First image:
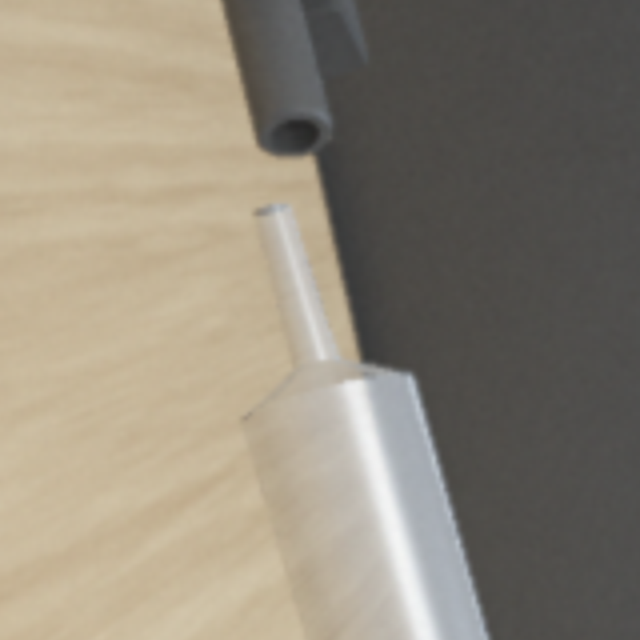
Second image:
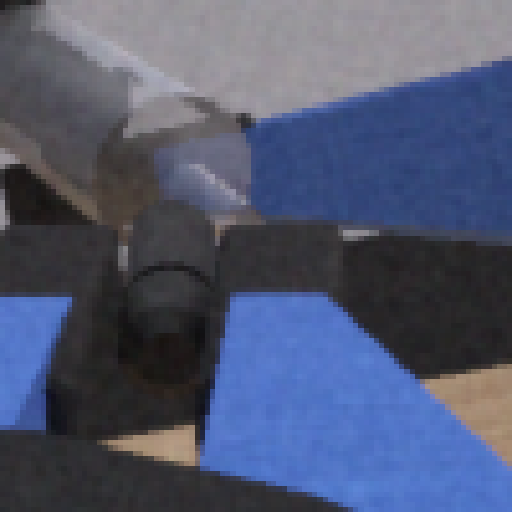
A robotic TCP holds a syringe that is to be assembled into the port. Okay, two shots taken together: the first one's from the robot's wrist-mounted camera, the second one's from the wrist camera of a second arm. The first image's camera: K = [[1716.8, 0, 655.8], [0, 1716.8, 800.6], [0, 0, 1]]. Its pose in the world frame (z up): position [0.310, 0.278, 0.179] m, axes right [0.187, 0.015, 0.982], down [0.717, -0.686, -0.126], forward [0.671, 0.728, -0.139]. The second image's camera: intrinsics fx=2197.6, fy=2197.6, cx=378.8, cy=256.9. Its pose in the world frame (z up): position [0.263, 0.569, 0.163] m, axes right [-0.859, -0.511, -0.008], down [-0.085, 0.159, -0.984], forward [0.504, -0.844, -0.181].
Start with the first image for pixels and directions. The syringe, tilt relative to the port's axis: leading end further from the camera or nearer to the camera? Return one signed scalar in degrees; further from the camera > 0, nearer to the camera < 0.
-22
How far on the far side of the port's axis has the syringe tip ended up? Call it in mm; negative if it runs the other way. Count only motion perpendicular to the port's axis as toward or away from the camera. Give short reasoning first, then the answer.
The first image: leading end at (271,209), port at (294,136)
The second image: leading end at (243,223), port at (172,240)
Let g be the gap along the axis, d the offset away from the first image's camera, and s the offset to the right in the first image
s ≈ -3.5 mm
In the first image it looks 5.2 mm out along the axis: 0.8 g + 0.6 d + 0.01 s = 5.2
In the second image it looks 5.8 mm across the axis (right is positive): -0.96 d - 0.29 s = 5.8
Solving: g = 10.3 mm, d = -5.0 mm
=> -5.0
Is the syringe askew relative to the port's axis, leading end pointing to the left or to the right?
Left
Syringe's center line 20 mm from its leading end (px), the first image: (338,440)
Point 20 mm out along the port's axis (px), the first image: (344,331)
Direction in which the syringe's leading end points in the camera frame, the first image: [-0.26, -0.95, -0.14]
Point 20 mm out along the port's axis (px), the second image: (176,162)
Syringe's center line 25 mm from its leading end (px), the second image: (141,154)
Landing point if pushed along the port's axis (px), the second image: (245,266)
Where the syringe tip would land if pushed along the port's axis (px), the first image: (245,108)
